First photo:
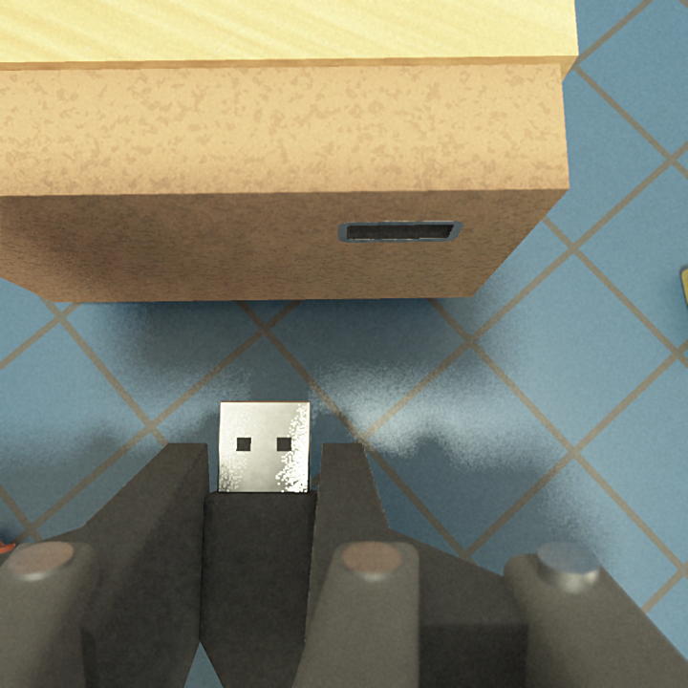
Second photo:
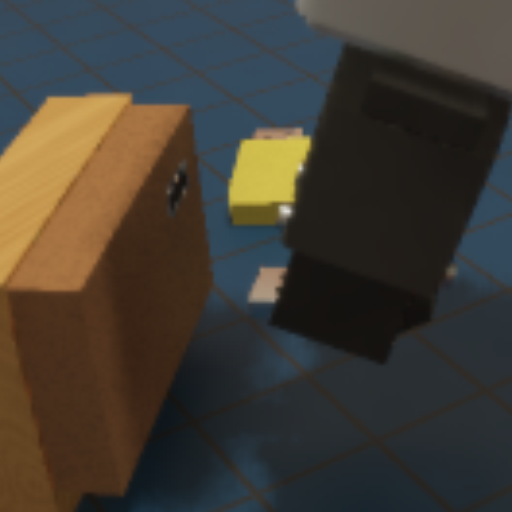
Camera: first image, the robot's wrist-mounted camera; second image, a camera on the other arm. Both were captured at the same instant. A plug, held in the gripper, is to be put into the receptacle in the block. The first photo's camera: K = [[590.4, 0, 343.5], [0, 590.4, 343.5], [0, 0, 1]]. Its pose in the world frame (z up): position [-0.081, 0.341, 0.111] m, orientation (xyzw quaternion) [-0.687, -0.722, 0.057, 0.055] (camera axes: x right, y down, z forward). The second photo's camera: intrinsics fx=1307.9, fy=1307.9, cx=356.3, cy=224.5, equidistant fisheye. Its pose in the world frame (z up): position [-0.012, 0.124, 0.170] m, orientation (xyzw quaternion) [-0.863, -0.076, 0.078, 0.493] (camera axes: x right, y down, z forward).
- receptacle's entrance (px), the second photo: [177, 188]
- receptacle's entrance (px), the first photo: [398, 231]
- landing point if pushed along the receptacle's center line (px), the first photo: [267, 266]
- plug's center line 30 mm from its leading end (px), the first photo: [262, 636]
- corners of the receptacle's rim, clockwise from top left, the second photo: [183, 164], [186, 184], [171, 213], [167, 192]
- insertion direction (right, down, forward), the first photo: [-0.01, -0.99, 0.16]
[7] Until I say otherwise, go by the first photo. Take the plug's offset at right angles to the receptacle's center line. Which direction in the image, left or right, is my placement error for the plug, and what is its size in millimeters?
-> Left, 17.0 mm
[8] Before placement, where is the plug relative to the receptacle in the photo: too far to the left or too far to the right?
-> It's too far to the left.
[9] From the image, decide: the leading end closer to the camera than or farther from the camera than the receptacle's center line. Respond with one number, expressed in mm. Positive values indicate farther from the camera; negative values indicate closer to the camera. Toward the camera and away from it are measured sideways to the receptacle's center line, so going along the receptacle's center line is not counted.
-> 13.8
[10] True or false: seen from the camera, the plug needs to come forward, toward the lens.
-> True
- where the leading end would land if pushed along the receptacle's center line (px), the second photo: [163, 288]
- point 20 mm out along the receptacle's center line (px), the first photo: [403, 400]
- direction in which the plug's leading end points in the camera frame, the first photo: [0.00, -0.99, 0.16]
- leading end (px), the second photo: [255, 291]
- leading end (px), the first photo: [266, 401]
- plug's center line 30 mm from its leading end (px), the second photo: [405, 297]
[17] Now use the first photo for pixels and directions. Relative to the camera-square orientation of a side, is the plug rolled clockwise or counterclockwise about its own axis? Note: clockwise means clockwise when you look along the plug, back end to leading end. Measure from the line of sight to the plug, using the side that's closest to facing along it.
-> counterclockwise
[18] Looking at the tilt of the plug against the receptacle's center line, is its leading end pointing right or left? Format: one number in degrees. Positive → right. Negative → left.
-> 1
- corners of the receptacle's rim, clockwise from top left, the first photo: [346, 225], [455, 223], [447, 238], [346, 239]
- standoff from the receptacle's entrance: 19.1 mm
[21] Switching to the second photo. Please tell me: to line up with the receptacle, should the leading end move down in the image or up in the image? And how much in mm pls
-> up, 20.4 mm
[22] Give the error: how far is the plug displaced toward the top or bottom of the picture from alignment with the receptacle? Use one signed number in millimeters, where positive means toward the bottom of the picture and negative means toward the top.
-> +20.4 mm
